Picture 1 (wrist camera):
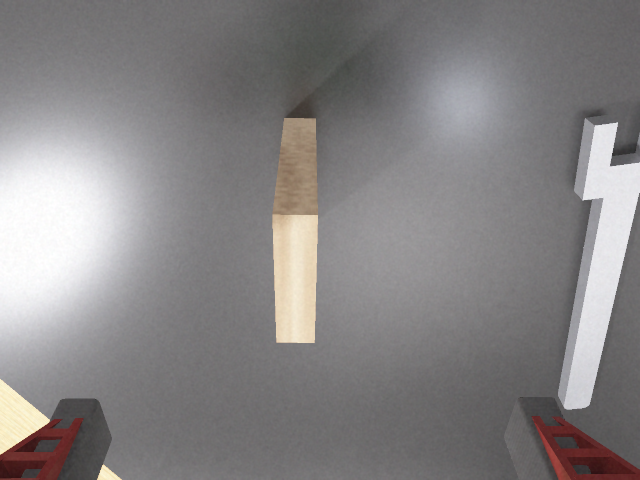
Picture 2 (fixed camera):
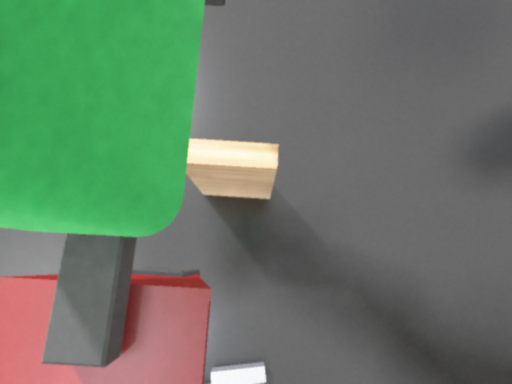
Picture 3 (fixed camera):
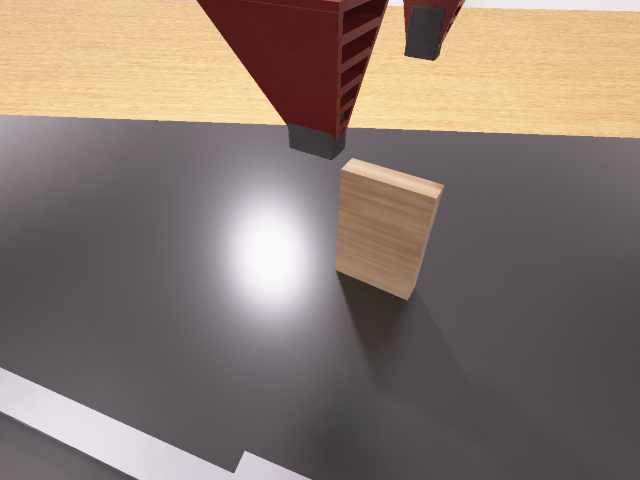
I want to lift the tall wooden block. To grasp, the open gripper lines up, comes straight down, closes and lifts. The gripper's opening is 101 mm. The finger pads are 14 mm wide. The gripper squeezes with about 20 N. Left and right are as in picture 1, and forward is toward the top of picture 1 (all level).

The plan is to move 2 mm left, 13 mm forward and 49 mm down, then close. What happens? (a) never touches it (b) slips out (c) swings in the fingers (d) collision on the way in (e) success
e
